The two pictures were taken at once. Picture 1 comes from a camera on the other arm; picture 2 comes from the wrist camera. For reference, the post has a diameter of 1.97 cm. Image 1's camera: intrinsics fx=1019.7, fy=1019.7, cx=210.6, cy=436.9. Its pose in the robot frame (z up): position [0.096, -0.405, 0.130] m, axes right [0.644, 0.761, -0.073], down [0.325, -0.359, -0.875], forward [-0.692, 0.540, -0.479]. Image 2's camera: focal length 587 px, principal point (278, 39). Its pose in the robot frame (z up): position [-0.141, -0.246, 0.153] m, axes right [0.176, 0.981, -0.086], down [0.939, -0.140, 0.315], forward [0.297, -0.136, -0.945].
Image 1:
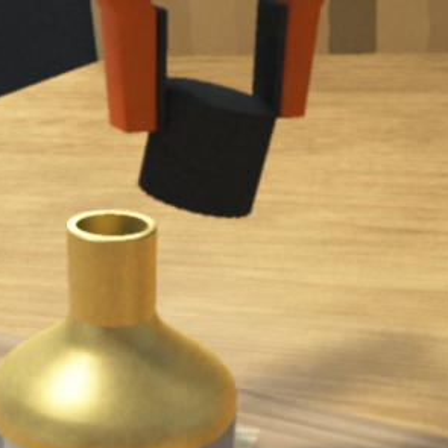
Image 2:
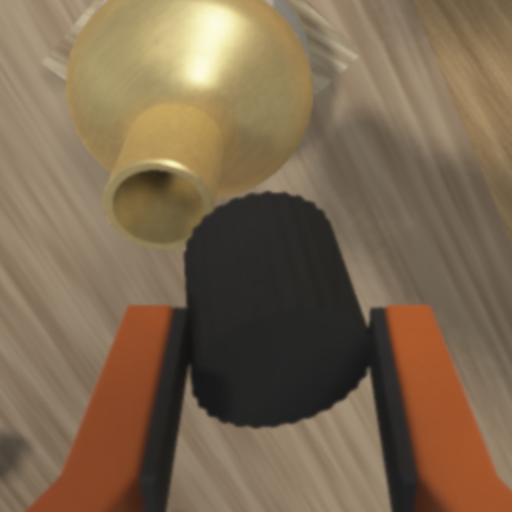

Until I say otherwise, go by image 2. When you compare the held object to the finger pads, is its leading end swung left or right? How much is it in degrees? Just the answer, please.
left, 11°

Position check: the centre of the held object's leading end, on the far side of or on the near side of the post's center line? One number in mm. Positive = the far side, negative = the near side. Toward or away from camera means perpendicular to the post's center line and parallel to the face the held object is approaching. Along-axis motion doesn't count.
+1.2

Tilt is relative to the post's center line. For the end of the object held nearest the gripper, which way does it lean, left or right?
right

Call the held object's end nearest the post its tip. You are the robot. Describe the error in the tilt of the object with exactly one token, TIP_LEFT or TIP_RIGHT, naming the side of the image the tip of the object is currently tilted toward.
TIP_LEFT

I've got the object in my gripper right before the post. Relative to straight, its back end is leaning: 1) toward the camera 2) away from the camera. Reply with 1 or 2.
2

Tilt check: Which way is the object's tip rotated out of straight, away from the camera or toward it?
The tip is rotated 3° toward the camera.

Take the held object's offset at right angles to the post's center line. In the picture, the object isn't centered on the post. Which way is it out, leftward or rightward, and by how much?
Rightward, 18.5 mm
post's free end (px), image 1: (111, 224)
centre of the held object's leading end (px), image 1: (194, 196)
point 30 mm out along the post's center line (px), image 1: (110, 81)
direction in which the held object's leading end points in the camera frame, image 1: [-0.24, 0.85, 0.47]
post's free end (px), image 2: (158, 207)
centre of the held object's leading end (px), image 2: (259, 249)
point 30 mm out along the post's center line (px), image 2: (114, 360)
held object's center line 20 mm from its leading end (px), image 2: (282, 358)
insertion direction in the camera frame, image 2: [0.00, -0.39, 0.92]
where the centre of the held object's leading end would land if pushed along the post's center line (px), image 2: (260, 227)
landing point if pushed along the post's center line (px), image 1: (194, 220)

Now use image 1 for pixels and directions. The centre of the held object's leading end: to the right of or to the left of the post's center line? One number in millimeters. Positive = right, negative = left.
+18.0

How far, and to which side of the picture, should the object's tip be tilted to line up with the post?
12° to the right
